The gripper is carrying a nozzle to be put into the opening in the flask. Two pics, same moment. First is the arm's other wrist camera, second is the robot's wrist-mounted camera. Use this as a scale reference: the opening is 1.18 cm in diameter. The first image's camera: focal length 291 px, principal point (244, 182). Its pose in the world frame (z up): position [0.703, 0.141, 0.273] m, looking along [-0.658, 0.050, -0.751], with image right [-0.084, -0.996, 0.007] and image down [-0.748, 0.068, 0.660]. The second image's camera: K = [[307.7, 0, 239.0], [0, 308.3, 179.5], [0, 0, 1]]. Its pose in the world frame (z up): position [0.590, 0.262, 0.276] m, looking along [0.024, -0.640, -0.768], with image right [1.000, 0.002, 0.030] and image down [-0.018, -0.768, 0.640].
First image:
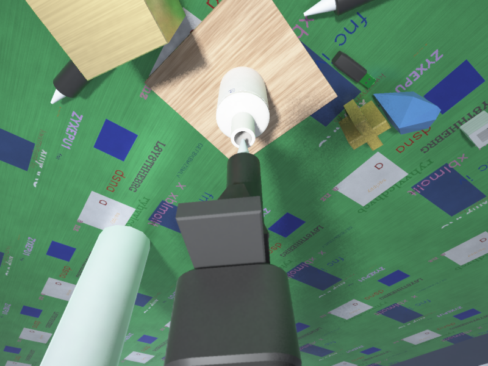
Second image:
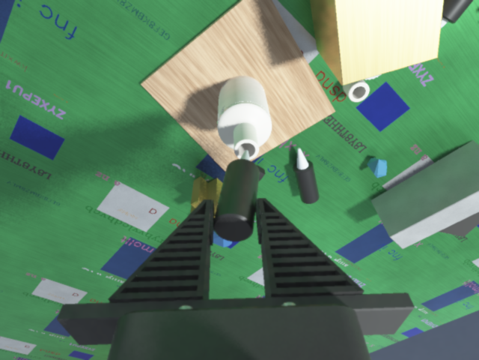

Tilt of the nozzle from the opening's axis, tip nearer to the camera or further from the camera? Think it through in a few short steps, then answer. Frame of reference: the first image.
If it were straight, the nozzle would be seen about 33° from end-on
It's seen about 41° from end-on
Its back end leans 41 - 33 = 8° further from the camera, so its tip points nearer to the camera
Answer: nearer
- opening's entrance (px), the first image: (243, 138)
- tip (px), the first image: (243, 140)
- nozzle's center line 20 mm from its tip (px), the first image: (243, 162)
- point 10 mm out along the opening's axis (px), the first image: (243, 147)
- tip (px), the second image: (246, 151)
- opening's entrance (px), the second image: (246, 150)
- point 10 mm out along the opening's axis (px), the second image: (247, 159)
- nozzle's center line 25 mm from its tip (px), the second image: (242, 175)
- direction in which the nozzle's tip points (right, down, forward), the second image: [0.12, -0.63, 0.76]
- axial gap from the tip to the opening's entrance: 1.3 mm
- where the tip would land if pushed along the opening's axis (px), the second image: (246, 150)
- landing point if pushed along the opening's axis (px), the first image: (242, 139)
